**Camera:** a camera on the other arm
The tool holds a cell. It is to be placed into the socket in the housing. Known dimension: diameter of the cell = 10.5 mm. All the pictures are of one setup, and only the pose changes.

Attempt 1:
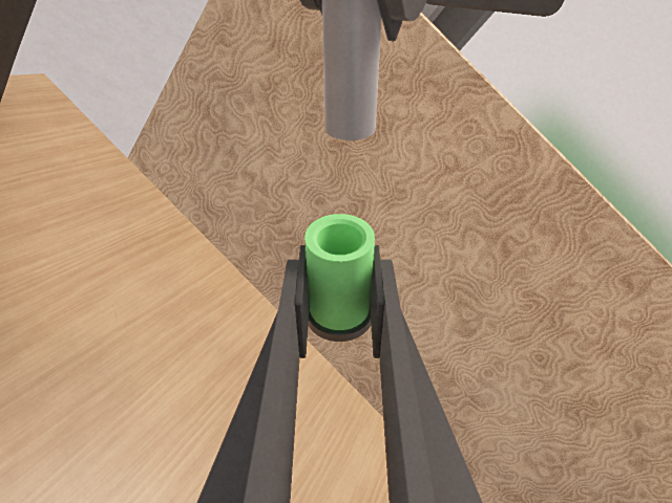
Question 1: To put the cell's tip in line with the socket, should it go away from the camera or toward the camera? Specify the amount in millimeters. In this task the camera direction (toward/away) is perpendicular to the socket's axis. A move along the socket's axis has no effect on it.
0.5 mm toward

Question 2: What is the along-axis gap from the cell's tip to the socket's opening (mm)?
29.3

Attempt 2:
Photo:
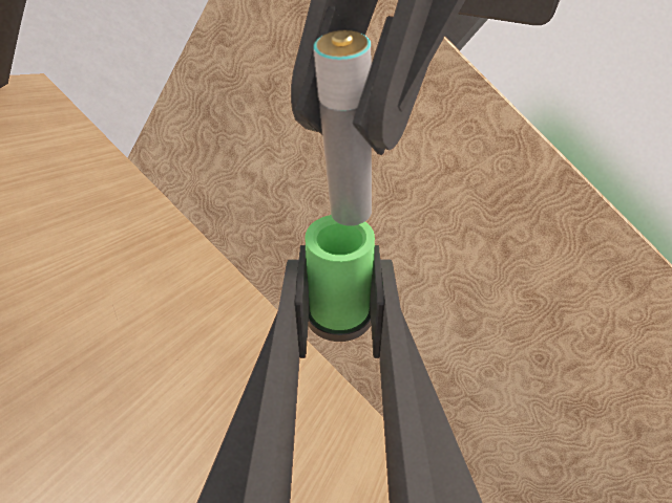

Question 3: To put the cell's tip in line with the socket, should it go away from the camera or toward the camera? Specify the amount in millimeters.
6.1 mm toward

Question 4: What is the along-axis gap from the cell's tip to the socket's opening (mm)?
2.9

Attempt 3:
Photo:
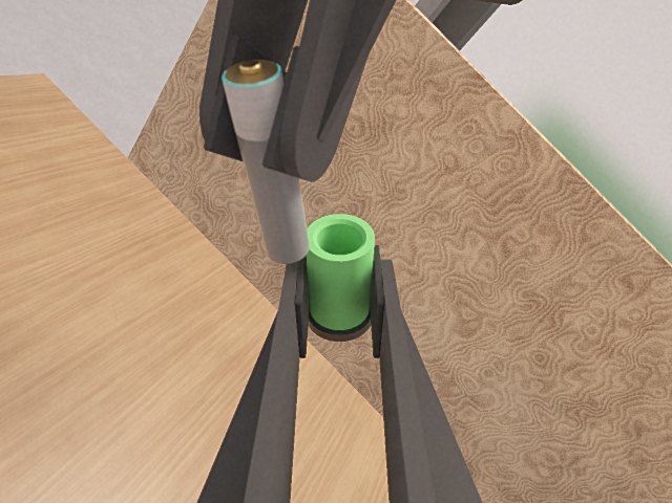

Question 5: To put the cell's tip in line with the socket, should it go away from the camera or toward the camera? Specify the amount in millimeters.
4.5 mm away

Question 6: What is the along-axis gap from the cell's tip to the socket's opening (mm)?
0.7

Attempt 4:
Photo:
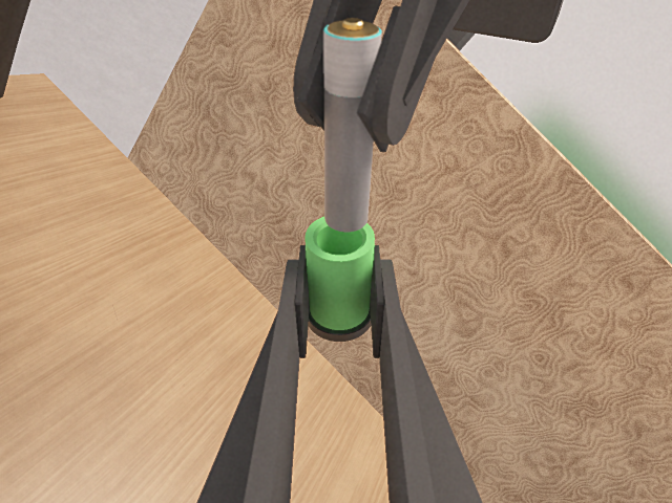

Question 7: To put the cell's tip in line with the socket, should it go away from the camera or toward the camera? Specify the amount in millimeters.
0.8 mm toward

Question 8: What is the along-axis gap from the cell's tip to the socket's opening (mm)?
4.9

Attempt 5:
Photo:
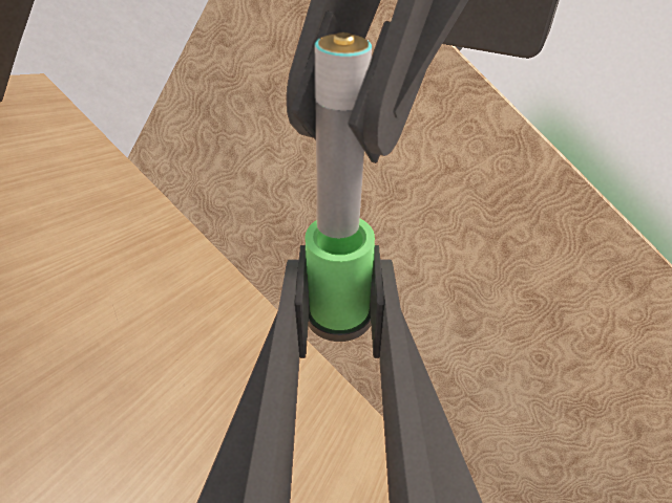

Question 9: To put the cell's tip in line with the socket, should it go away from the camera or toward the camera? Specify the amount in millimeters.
1.5 mm toward

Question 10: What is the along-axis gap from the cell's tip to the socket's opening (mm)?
2.3

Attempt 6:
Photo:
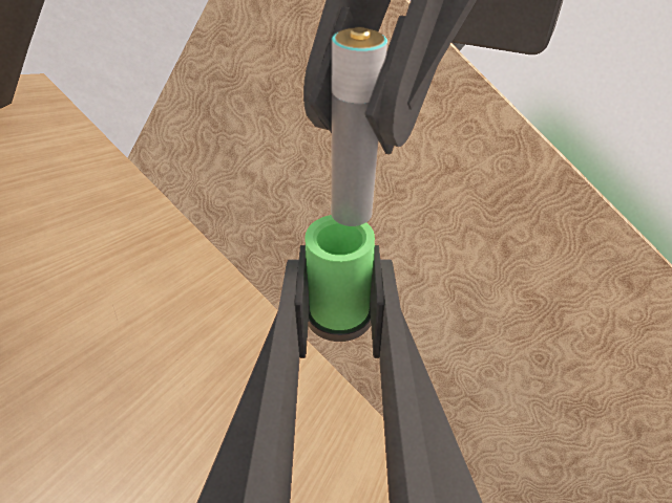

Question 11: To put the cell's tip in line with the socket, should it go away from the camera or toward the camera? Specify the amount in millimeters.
6.4 mm toward

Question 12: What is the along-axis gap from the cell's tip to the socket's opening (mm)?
2.0

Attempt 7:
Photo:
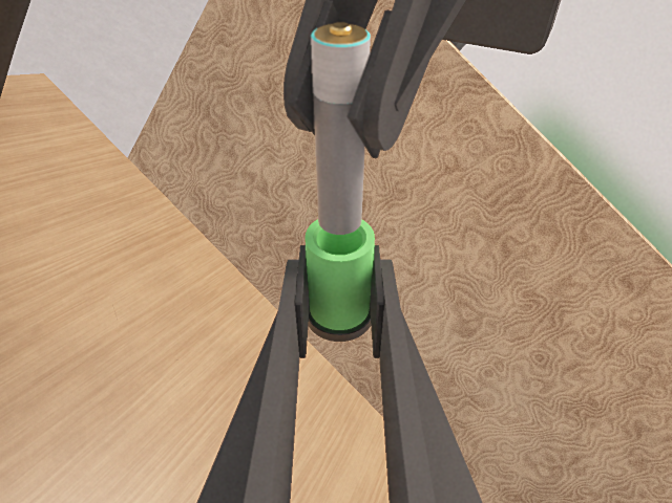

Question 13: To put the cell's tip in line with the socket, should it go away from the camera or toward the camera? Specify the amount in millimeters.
0.0 mm

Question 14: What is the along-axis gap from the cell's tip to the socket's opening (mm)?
5.0

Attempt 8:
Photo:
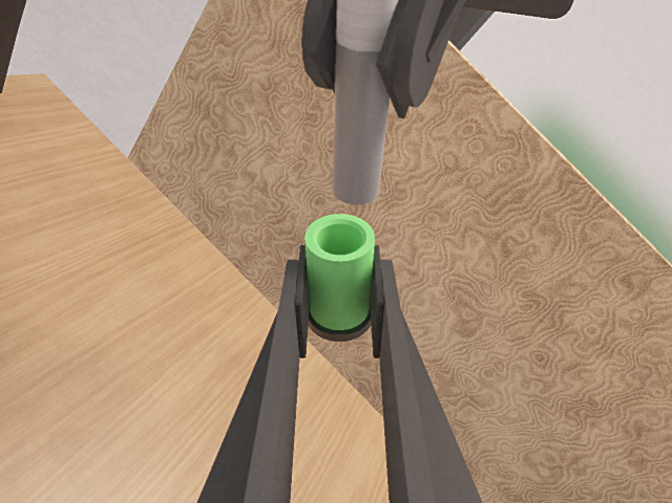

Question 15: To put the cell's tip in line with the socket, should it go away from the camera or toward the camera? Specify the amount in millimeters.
1.7 mm away

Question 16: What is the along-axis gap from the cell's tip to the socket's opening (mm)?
15.3
